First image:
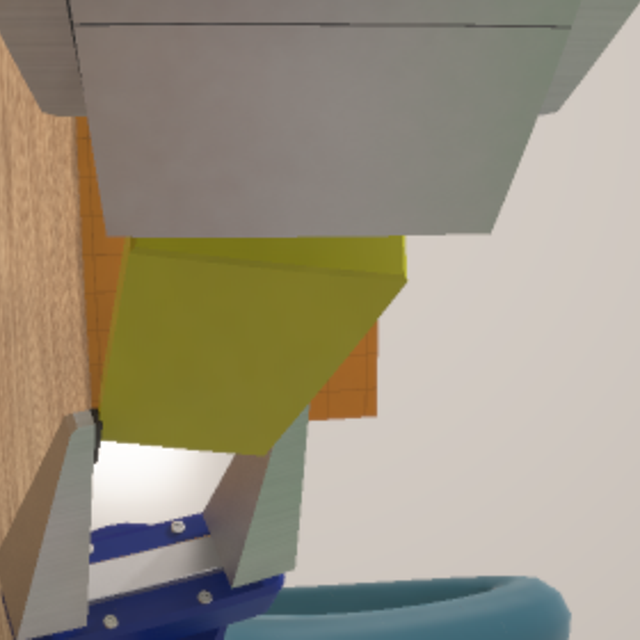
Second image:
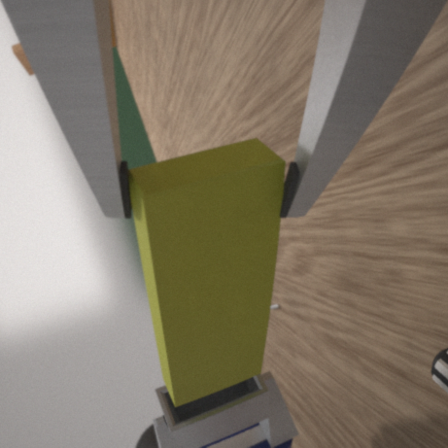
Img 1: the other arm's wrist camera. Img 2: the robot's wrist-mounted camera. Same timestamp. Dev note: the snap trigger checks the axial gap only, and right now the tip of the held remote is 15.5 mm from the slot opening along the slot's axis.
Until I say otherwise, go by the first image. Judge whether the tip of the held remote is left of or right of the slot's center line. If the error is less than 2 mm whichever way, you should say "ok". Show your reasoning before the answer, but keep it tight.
Tip at x=273, y=218, slot at x=297, y=161
Gap along the axis ≈ 15.5 mm
Pushed straight in, it lands at x=278, y=161
Its miss has a component of 18.5 px left
Scale that way ≈ 6.83 px/mm
Offset = 18.5 / 6.83 = 2.7 mm
=> left
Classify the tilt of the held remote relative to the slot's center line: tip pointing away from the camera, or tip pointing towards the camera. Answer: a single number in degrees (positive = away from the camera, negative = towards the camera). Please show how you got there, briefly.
Tip at x=273, y=218
50 mm back along its center line: x=223, y=330
If it were straight, that would be at x=261, y=352
The difference has a component of 16.7 px away from the camera
At about 4.42 px/mm, that's 16.7 / 4.42 = 3.8 mm
Its tail end leans asin(3.8 / 50) = 4° that way, so its tip points towards the camera
=> -4
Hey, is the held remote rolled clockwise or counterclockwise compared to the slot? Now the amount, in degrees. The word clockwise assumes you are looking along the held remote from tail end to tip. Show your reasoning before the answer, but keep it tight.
Across its tip, its midline runs from x=139, y=203 to x=402, y=232
Matched to the slot, that would run from x=139, y=208 to x=401, y=227
So it's rolled about 2° counterclockwise
=> counterclockwise, 2°
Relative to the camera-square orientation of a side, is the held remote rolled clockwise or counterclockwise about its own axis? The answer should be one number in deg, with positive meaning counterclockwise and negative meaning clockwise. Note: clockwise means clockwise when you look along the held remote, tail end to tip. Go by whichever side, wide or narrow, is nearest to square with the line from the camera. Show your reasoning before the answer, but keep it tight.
Across its tip, its midline runs from x=139, y=203 to x=402, y=232
Square to the camera, that would run from x=151, y=164 to x=396, y=272
So it's rolled about 20° clockwise
=> -20
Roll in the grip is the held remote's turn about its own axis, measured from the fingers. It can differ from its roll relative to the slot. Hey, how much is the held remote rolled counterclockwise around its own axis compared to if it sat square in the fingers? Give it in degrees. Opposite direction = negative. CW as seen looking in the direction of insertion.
20
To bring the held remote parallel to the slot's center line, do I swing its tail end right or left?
right
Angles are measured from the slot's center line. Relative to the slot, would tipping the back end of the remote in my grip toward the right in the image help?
Yes
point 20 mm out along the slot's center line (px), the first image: x=289, y=234
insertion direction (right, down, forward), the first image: [0.00, -0.64, -0.76]
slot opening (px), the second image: x=210, y=390
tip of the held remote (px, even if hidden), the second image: x=212, y=377
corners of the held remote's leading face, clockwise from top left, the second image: x=165, y=380, x=244, y=350, x=258, y=373, x=176, y=405
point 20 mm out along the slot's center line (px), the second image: x=205, y=376
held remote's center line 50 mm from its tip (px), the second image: x=211, y=313
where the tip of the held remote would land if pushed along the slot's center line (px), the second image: x=215, y=388
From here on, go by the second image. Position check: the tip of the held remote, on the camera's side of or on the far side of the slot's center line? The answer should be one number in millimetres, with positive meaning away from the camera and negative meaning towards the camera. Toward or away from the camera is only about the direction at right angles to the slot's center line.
0.3
